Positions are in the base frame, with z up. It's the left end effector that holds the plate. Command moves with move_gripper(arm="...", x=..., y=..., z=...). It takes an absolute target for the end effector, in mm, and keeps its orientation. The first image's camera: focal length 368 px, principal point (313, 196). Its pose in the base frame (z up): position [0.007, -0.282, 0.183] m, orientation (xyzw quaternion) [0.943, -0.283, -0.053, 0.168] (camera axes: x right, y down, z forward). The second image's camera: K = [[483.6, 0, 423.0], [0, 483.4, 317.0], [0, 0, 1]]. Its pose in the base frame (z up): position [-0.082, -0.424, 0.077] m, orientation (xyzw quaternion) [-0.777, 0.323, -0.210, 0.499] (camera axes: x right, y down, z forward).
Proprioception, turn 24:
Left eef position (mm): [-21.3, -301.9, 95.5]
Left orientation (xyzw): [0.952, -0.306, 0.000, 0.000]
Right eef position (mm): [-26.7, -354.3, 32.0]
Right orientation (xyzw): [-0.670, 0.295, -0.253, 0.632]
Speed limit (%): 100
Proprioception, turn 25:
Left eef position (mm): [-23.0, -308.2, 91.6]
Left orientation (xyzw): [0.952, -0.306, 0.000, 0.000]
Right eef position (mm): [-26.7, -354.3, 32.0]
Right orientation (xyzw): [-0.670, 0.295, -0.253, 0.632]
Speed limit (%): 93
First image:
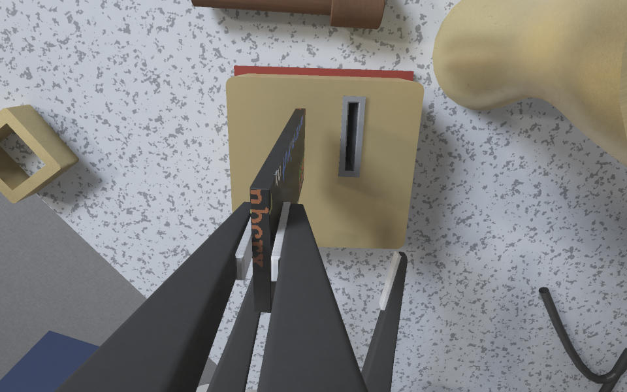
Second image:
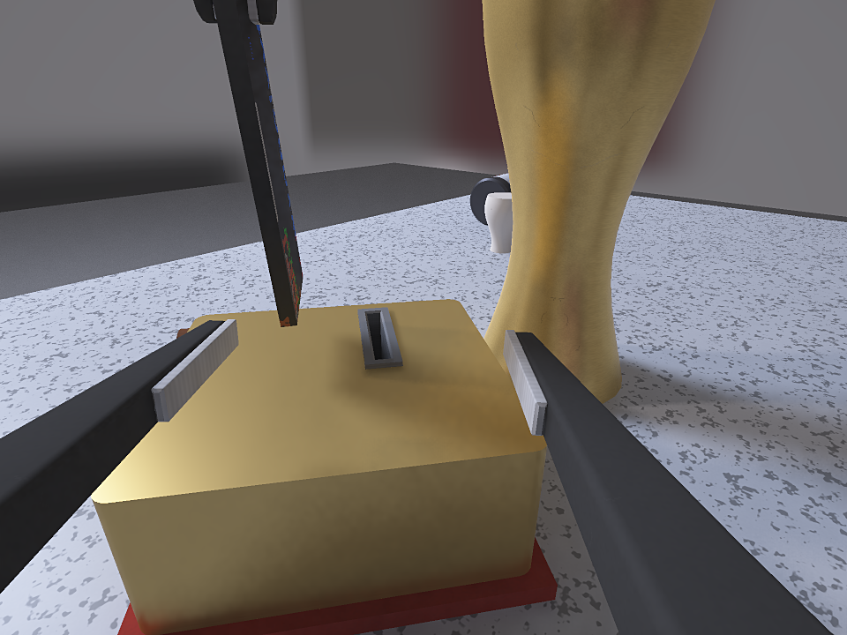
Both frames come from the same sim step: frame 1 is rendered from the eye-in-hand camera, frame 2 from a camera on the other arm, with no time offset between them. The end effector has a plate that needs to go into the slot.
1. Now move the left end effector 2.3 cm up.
move_gripper(arm="left", x=-23.0, y=-308.2, z=114.6)

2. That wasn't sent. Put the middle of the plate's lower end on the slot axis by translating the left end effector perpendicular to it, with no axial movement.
move_gripper(arm="left", x=-3.0, y=-321.0, z=91.6)

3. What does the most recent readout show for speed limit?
93%
